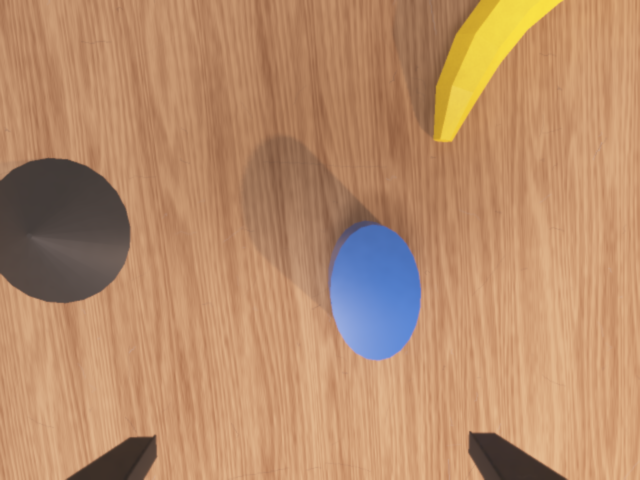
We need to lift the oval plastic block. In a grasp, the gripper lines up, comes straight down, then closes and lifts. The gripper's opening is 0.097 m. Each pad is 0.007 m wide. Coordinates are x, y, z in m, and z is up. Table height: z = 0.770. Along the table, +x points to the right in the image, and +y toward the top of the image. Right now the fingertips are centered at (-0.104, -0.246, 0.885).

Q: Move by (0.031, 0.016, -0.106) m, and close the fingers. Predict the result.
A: It's held firmly, and lifts cleanly.

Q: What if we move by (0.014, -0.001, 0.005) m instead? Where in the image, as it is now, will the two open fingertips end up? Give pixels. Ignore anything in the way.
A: (196, 459) and (519, 455)

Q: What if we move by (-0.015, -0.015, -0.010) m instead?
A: (124, 471) and (411, 467)

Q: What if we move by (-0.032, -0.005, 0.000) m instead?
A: (52, 462) and (365, 458)

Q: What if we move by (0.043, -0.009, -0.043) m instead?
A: (300, 404) and (534, 402)
